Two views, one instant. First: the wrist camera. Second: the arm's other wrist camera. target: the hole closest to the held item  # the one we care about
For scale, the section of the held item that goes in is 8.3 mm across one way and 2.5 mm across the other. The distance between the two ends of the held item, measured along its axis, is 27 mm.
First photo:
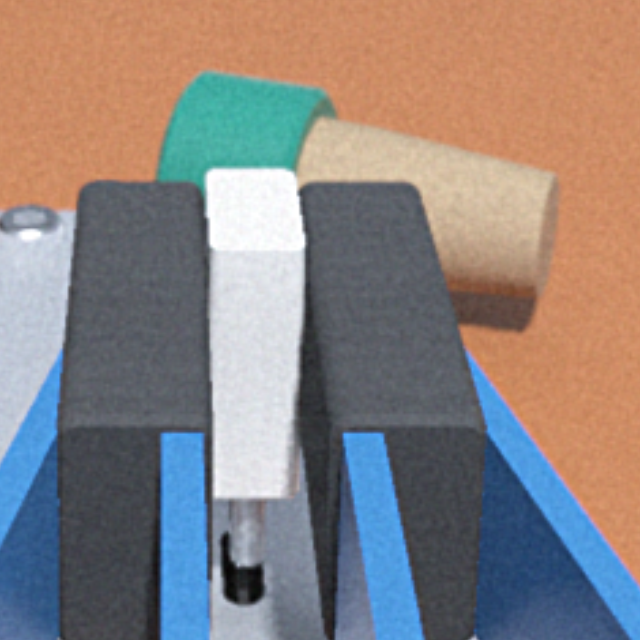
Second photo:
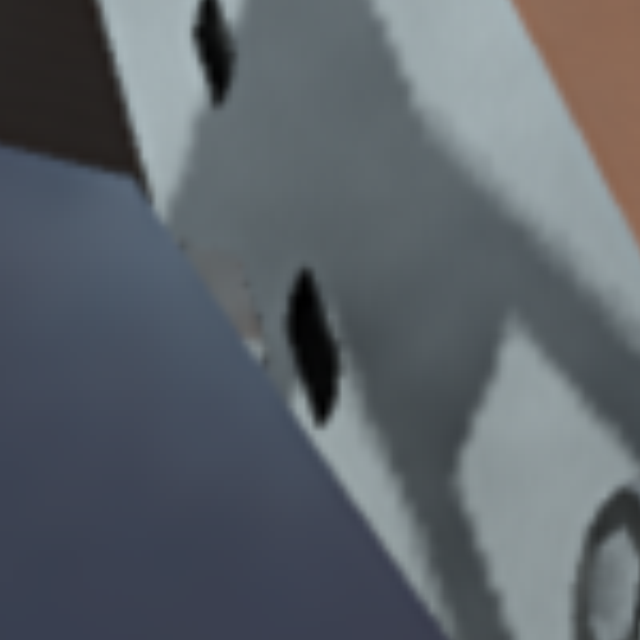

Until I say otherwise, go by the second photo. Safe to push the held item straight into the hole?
Yes. It's lined up and straight, so guide it straight in.

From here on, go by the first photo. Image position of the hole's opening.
x=242, y=565

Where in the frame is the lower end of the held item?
x=245, y=532

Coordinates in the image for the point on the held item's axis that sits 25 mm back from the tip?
x=253, y=228

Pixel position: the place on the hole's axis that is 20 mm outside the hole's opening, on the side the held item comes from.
x=247, y=327

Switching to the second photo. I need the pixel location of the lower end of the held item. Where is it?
x=246, y=324

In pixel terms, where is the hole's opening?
x=312, y=345

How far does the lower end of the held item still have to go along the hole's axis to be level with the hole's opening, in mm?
2.9 mm

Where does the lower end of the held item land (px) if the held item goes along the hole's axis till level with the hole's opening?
x=314, y=341

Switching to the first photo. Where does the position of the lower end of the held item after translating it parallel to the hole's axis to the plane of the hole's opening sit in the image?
x=245, y=565

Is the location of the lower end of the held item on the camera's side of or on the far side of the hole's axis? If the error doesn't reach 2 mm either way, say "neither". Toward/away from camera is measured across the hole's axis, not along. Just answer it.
neither
